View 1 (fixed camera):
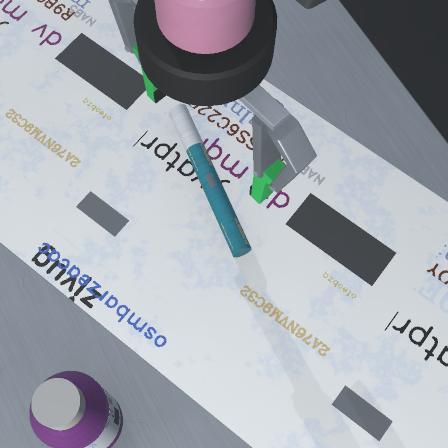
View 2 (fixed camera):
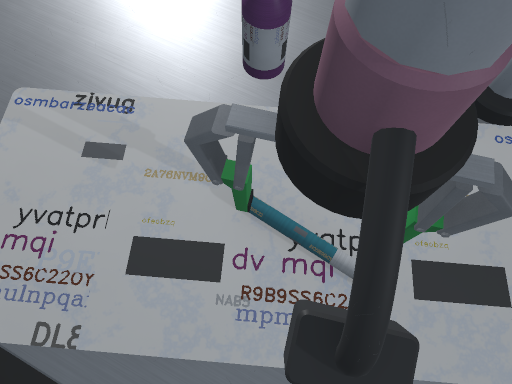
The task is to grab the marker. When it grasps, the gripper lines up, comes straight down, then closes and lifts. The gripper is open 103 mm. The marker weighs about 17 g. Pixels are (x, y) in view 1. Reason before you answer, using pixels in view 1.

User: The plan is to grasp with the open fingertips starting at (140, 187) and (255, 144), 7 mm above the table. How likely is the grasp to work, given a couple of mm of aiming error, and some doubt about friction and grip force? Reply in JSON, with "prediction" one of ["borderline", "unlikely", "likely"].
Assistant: Way in: clear.
The fingers overlap it by 9 mm from their tips.
Width at the pads: 15 mm
Once gripped, the pads press on it head-on.
Weight: about 17 g
Center of mass: (208, 178), 14 mm horizontally from the middle of where it's gripped
The pads can hold that.
Answer: {"prediction": "likely"}
